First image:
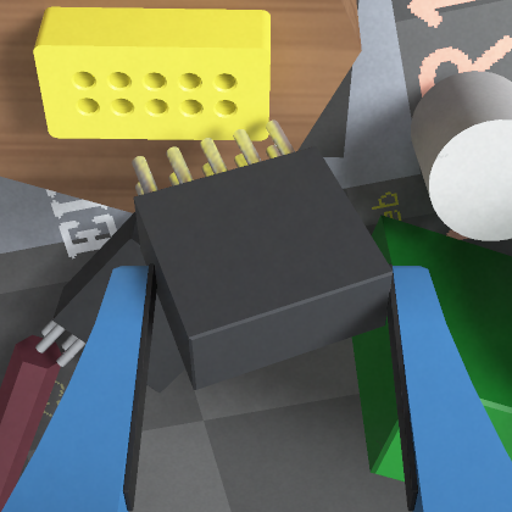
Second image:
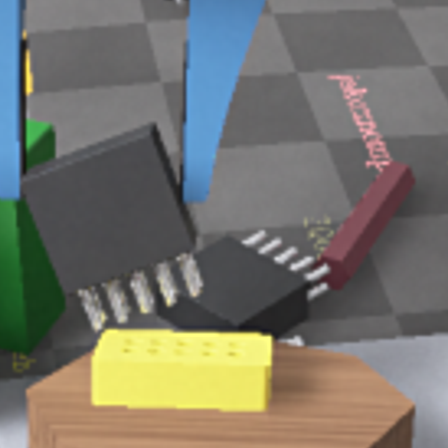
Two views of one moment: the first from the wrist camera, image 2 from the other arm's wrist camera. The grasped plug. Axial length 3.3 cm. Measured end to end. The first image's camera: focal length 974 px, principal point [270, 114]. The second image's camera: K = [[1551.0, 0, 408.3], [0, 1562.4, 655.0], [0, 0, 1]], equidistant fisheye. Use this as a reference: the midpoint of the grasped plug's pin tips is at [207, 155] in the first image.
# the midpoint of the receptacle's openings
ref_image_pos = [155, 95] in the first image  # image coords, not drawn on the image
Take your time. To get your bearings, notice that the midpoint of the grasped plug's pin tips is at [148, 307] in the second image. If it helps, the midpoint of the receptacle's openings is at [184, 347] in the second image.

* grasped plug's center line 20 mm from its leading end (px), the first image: [255, 254]
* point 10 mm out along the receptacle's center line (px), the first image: [149, 143]
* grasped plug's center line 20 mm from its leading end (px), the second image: [111, 213]
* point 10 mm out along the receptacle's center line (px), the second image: [185, 297]
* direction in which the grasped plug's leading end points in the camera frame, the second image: [0.30, 0.81, 0.50]
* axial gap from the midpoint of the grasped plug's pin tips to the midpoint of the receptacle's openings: 5.7 mm
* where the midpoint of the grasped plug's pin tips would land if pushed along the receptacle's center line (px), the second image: [148, 335]
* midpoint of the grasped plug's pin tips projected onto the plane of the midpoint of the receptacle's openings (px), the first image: [209, 128]
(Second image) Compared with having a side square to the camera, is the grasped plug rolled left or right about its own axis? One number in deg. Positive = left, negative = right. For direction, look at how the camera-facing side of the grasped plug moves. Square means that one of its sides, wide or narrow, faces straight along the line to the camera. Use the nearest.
11
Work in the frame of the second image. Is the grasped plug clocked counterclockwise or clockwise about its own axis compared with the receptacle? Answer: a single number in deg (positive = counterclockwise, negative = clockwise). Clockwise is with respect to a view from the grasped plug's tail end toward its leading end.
1
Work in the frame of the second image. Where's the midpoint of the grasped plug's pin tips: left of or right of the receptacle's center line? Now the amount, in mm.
7.0 mm left
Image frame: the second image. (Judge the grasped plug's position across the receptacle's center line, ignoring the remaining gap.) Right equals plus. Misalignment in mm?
-7.0 mm
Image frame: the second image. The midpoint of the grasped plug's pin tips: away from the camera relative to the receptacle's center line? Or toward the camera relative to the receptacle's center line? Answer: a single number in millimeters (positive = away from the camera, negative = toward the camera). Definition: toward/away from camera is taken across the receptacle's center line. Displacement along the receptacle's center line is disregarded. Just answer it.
7.3
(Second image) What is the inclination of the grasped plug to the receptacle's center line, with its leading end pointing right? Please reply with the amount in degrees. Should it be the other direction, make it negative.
21
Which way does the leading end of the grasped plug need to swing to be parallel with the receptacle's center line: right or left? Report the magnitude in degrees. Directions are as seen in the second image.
21° left
